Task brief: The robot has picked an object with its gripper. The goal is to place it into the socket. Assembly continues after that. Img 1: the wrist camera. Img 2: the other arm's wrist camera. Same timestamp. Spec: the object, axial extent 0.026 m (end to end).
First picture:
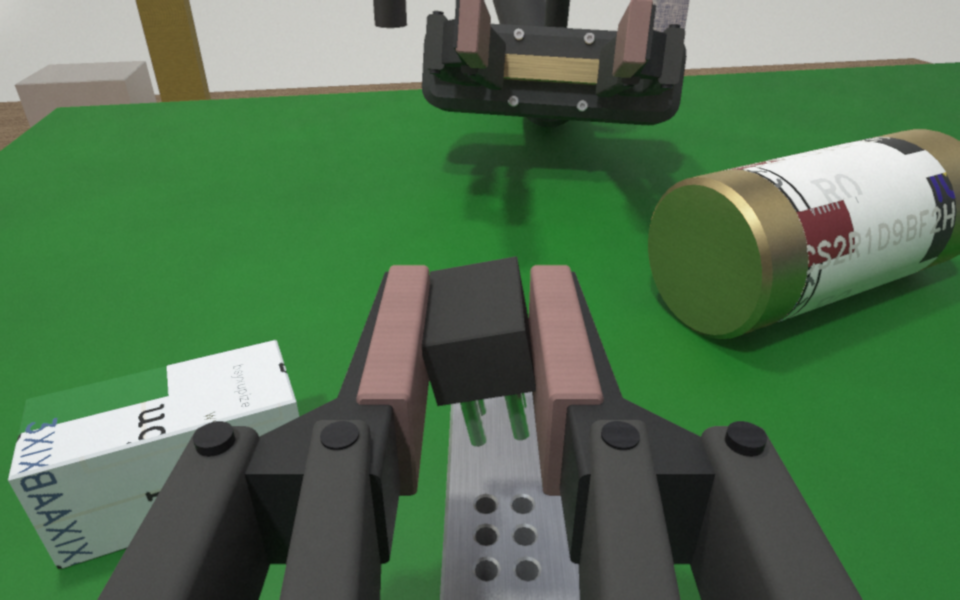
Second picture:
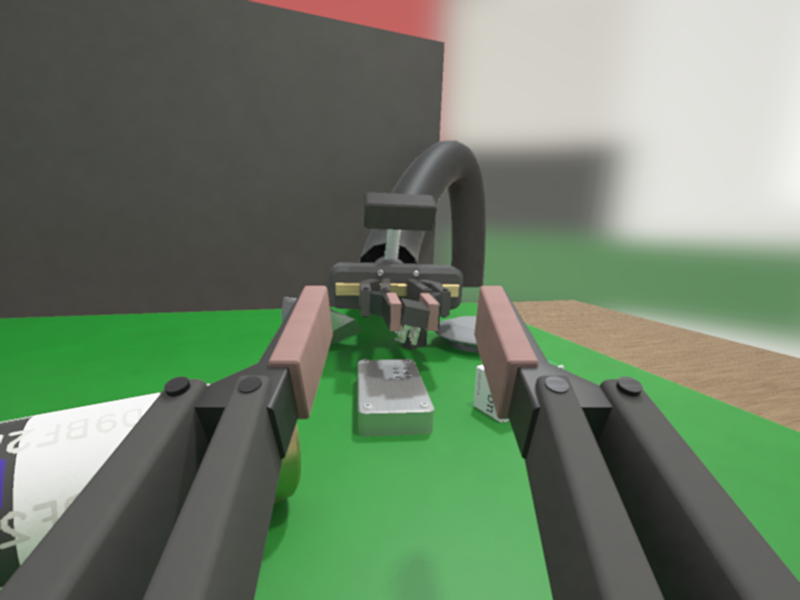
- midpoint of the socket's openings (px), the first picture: (505, 534)
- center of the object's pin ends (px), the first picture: (499, 408)
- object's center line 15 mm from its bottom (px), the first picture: (484, 347)
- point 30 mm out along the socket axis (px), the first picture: (508, 427)
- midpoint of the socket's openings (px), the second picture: (401, 372)
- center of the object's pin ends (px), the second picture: (406, 339)
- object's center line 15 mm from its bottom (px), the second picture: (411, 319)
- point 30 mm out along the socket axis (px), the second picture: (403, 333)
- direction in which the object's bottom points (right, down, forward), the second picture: [-0.23, 0.96, 0.19]
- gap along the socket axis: 27.6 mm
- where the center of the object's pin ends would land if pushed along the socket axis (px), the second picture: (405, 376)
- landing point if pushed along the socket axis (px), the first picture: (497, 504)
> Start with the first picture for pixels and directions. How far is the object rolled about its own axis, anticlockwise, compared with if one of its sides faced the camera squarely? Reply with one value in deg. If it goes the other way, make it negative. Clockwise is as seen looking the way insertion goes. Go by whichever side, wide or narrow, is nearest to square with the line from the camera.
-7
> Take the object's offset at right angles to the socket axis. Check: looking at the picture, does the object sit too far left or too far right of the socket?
Too far left
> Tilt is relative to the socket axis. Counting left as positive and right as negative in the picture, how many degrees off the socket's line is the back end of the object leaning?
11°
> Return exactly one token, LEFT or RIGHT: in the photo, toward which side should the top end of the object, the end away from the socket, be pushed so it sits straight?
RIGHT
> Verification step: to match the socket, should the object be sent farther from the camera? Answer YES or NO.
NO
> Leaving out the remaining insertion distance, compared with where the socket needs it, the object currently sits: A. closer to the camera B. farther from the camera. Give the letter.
B
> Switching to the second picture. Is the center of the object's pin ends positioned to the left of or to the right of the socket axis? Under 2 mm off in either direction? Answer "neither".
right
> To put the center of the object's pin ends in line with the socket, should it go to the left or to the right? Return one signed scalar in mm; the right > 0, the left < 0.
-2.6
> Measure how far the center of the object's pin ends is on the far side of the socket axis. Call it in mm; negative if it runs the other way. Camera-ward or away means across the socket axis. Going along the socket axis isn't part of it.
-7.5
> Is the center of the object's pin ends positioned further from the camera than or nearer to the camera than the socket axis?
nearer
